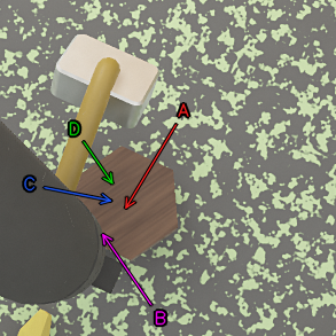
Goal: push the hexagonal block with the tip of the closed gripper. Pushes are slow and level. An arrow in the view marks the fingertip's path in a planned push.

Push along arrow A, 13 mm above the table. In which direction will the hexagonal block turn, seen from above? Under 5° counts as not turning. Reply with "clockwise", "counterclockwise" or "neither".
neither
